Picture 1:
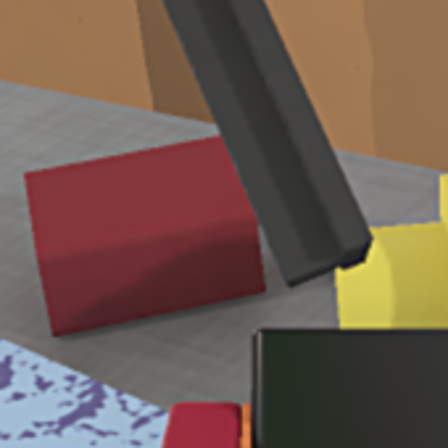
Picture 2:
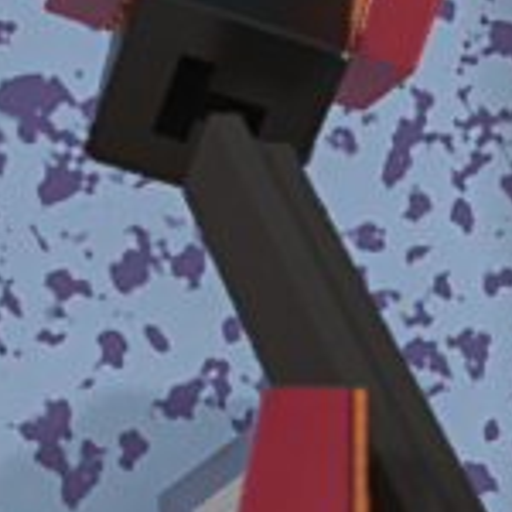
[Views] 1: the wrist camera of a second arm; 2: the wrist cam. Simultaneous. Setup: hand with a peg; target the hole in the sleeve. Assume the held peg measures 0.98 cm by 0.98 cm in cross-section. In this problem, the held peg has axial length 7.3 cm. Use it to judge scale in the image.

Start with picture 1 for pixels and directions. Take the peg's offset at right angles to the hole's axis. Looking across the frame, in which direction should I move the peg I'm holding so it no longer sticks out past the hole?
To the right.
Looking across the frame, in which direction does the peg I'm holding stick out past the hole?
To the left.
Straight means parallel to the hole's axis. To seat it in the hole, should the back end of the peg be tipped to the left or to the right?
right
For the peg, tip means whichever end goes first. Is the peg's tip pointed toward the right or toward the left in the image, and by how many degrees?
Toward the right, 23°
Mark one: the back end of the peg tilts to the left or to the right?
left
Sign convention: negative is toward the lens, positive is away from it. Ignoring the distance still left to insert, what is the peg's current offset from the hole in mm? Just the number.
-1
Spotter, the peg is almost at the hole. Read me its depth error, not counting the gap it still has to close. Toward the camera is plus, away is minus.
+1 mm
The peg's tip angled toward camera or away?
away
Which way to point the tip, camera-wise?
Toward the camera.
